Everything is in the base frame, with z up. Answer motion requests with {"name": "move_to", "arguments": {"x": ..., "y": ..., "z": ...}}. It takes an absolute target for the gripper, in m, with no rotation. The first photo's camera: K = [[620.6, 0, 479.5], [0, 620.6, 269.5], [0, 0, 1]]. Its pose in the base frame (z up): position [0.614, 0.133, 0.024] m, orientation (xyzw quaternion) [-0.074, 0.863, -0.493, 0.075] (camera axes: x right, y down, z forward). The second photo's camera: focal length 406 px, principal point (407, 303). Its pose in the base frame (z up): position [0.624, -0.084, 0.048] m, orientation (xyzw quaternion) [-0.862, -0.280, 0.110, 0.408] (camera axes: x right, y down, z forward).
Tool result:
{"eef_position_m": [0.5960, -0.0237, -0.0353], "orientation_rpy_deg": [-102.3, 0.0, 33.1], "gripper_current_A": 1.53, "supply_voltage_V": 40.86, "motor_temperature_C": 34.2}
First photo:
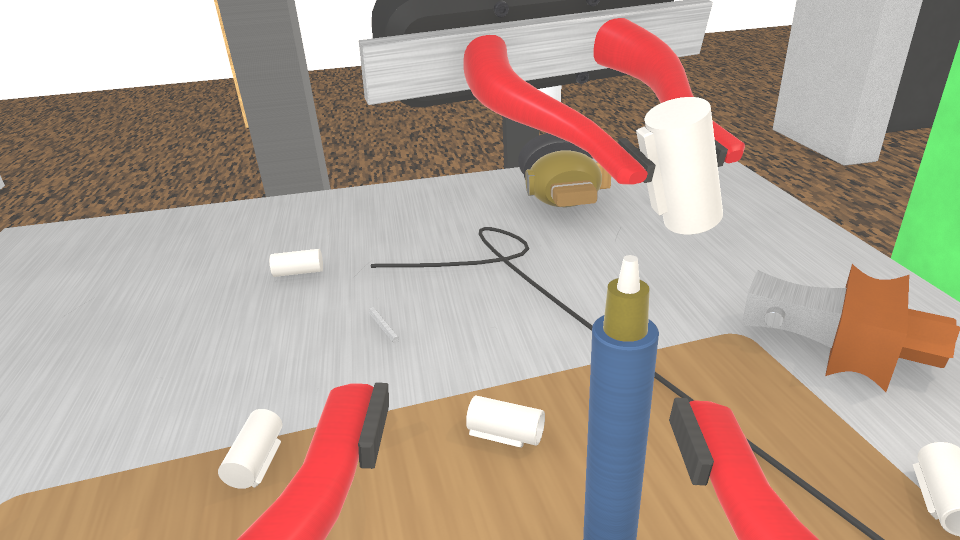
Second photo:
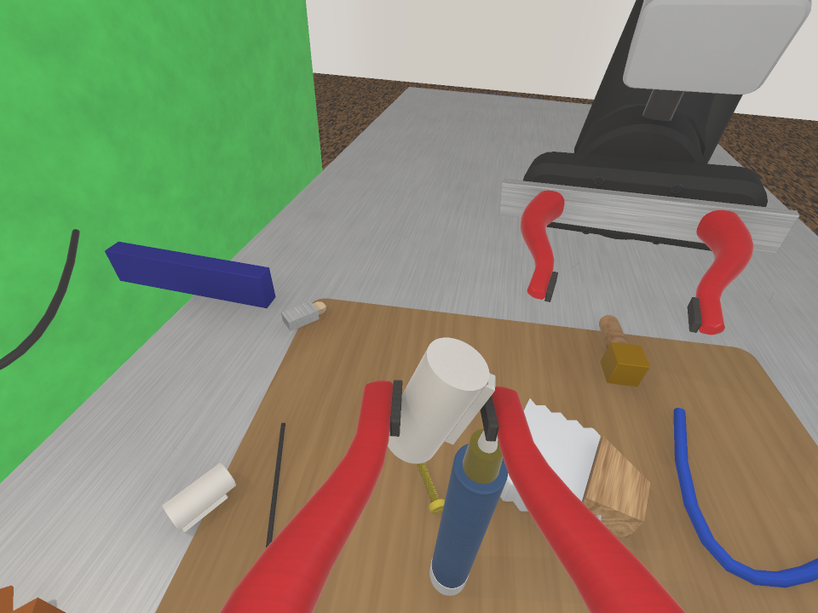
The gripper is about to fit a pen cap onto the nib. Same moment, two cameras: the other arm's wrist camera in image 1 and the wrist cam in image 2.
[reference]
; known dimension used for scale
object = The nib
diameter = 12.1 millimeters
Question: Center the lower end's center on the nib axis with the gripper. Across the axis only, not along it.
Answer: {"name": "move_to", "arguments": {"x": 0.6126, "y": -0.0049, "z": -0.0353}}
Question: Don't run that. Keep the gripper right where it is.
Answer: {"name": "move_to", "arguments": {"x": 0.5960, "y": -0.0237, "z": -0.0353}}
